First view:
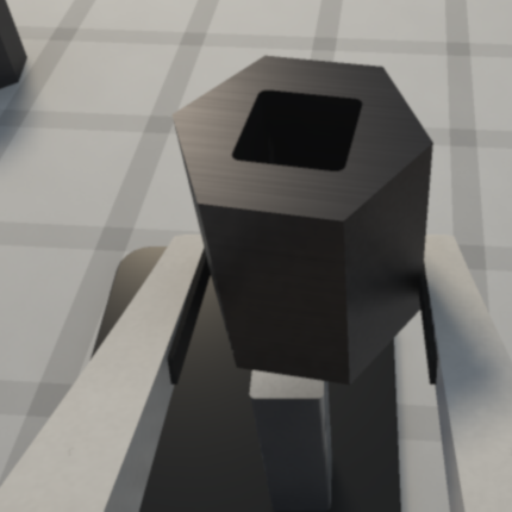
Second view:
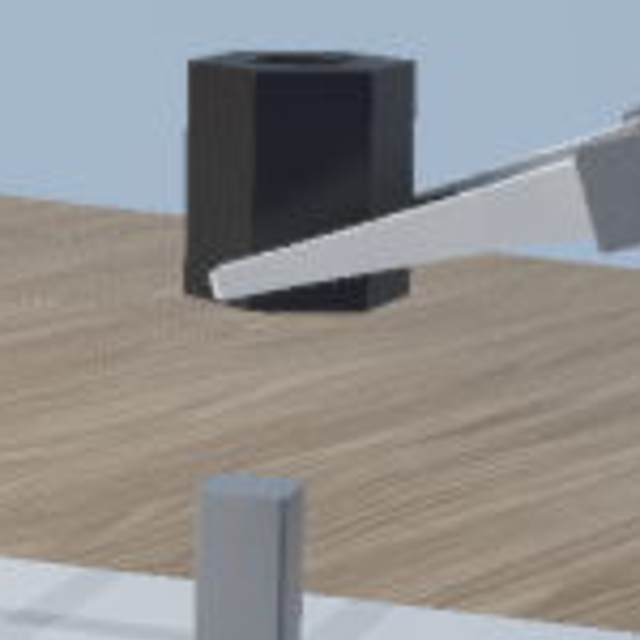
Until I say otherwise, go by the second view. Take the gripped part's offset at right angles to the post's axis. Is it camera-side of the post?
No.
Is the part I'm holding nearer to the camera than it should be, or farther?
It's farther than it should be.
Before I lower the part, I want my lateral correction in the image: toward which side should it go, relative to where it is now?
The left.
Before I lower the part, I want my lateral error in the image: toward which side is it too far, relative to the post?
The right.
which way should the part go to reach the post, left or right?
left
